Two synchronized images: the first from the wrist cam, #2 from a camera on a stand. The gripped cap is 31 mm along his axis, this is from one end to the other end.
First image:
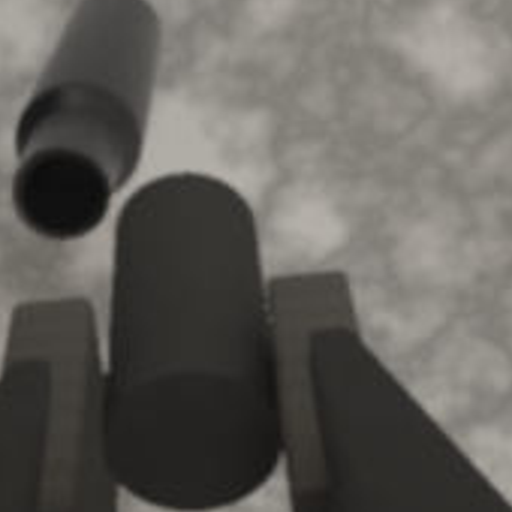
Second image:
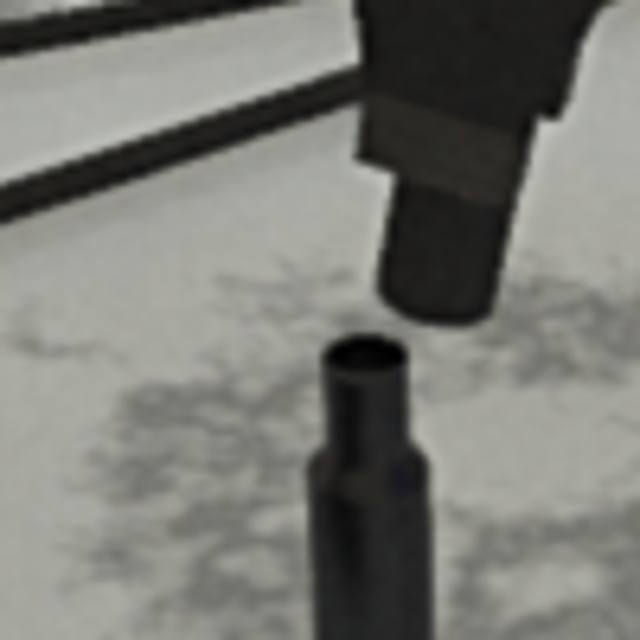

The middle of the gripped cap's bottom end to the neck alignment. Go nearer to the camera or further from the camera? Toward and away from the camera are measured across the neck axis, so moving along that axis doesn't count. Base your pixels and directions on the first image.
nearer
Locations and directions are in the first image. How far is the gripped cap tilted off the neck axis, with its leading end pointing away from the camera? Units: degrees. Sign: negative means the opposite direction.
-10
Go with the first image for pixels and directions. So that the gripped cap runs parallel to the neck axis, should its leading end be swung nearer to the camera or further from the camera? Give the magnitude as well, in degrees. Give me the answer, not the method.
further, 10°
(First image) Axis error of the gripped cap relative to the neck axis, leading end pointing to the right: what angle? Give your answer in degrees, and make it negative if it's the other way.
-5
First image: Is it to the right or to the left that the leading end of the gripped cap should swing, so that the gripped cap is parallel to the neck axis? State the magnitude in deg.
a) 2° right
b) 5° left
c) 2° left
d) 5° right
d
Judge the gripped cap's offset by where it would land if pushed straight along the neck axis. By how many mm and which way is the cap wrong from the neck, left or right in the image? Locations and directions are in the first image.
14.1 mm right
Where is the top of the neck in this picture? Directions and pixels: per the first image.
(61, 194)
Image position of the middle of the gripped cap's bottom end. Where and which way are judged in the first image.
(185, 231)
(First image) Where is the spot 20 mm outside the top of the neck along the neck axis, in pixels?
(33, 275)
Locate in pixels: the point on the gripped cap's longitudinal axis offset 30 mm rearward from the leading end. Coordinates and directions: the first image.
(192, 432)
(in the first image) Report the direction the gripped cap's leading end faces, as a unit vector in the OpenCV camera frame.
[-0.02, -0.39, 0.92]
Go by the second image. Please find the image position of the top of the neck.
(364, 355)
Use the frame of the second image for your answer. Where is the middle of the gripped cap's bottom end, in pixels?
(434, 294)
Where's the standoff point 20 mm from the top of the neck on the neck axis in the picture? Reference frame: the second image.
(360, 208)
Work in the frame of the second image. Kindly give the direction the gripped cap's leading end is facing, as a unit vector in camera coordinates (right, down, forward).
[-0.20, 0.71, 0.68]
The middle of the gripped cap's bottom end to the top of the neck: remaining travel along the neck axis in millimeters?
1.5 mm
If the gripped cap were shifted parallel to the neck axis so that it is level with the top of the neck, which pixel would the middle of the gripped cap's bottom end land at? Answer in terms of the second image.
(434, 305)
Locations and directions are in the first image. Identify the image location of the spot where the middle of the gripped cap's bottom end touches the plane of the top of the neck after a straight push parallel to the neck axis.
(185, 225)
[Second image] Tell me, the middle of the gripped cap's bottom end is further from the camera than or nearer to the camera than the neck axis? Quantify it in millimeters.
further, 11.2 mm
